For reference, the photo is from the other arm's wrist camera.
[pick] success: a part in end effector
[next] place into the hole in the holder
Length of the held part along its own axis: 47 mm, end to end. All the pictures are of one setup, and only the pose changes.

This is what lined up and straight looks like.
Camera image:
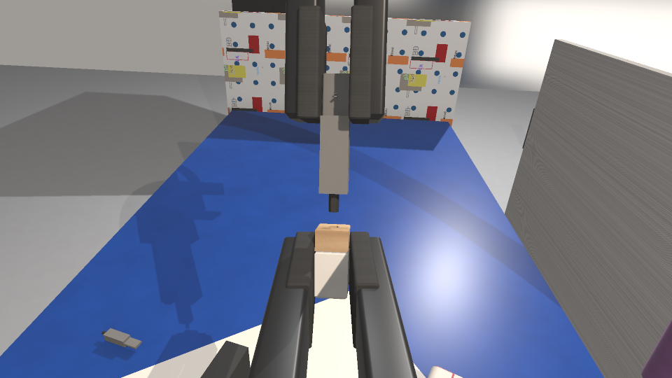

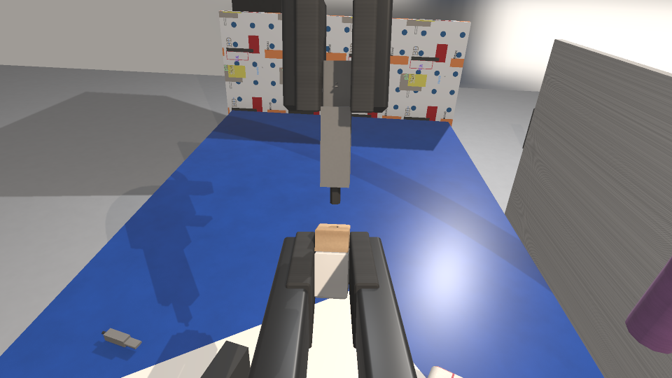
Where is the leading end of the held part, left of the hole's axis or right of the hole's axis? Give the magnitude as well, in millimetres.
0 mm
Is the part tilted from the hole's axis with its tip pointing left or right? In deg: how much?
0°
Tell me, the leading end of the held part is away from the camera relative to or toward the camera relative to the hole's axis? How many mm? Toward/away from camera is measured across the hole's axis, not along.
1 mm toward
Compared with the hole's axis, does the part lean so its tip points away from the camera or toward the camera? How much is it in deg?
8° away
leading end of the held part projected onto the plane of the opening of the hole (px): (334,227)
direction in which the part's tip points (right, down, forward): [-0.02, 0.97, 0.22]
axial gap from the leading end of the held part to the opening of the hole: 8 mm

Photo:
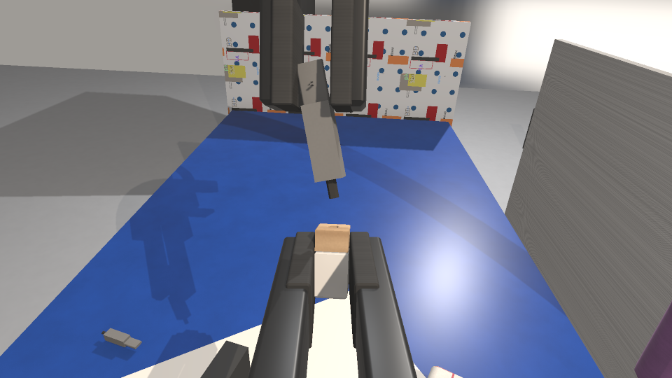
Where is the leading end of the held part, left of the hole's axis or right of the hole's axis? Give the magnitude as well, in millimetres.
0 mm
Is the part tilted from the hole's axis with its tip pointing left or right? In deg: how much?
12° right
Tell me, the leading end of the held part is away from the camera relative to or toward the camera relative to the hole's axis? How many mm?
0 mm
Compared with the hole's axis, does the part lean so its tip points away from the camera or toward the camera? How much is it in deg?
1° toward
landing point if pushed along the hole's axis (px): (333,226)
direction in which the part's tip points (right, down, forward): [0.18, 0.98, 0.06]
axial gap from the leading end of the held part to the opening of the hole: 10 mm

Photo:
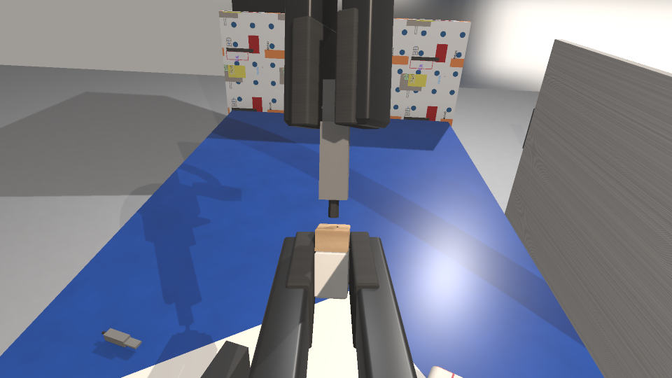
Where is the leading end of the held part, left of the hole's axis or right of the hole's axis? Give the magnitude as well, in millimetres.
0 mm
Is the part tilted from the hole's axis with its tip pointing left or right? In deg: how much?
0°
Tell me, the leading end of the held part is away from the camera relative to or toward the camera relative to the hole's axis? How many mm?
0 mm
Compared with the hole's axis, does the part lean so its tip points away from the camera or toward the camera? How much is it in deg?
0°
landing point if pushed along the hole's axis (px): (333,226)
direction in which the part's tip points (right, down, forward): [-0.02, 1.00, 0.08]
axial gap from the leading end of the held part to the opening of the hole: 3 mm

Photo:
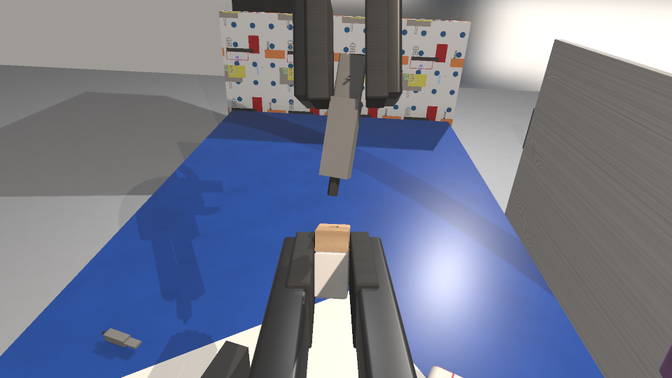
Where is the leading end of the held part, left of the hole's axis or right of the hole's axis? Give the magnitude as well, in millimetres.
1 mm left
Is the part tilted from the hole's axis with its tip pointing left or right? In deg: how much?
7° left
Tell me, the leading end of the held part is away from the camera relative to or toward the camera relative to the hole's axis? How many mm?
2 mm toward
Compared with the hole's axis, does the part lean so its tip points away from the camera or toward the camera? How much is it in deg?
2° away
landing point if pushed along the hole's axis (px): (331,227)
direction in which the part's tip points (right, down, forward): [-0.15, 0.98, 0.11]
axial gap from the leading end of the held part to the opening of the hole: 11 mm

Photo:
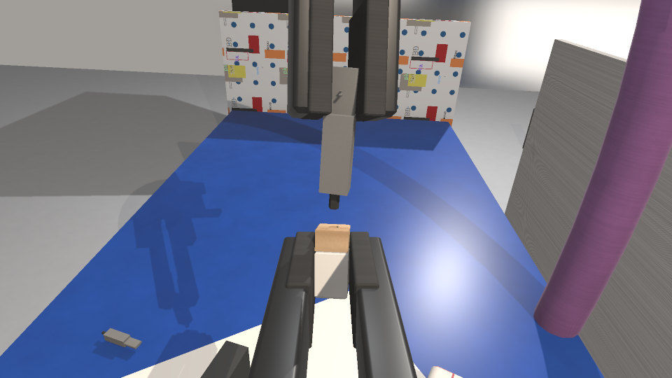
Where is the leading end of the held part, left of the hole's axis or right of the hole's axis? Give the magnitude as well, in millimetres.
0 mm
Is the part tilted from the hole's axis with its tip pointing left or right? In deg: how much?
3° left
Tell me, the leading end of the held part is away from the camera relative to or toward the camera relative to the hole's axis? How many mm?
0 mm
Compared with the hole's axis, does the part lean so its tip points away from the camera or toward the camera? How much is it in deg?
15° away
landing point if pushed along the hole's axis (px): (333,226)
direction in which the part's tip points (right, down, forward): [-0.07, 0.94, 0.34]
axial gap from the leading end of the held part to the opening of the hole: 7 mm

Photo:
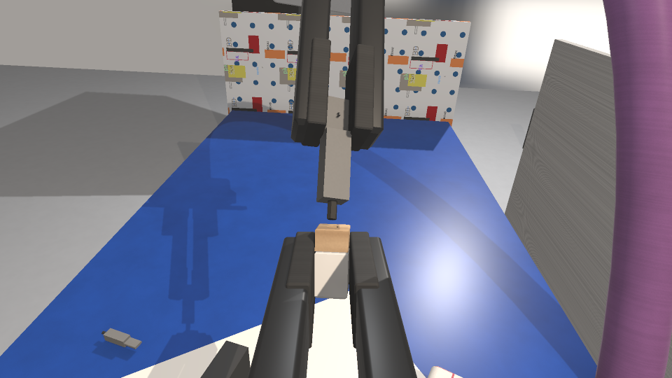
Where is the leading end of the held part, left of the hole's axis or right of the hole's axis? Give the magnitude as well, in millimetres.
1 mm left
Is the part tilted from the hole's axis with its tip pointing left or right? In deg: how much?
1° left
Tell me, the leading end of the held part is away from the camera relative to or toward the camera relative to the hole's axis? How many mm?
1 mm away
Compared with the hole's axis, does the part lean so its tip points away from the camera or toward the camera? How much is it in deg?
21° toward
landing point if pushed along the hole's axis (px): (331,226)
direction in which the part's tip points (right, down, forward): [-0.05, 0.96, -0.28]
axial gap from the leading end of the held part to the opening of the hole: 2 mm

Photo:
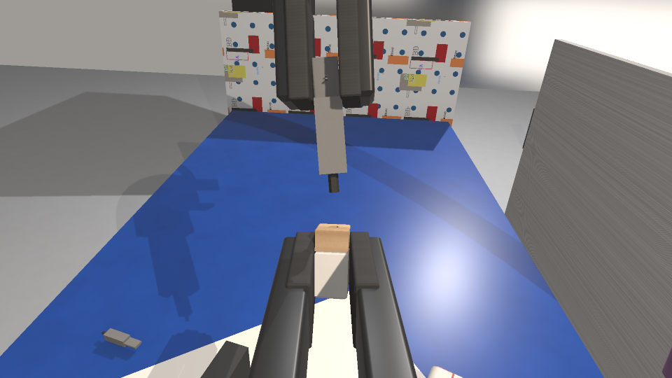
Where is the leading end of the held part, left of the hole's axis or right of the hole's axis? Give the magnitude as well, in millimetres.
0 mm
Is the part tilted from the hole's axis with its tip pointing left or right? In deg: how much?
6° right
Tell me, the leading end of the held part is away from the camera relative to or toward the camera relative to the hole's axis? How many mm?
2 mm away
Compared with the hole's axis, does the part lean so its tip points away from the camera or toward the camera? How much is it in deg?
3° toward
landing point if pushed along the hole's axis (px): (333,225)
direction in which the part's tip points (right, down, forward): [0.07, 1.00, 0.03]
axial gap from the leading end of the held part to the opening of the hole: 12 mm
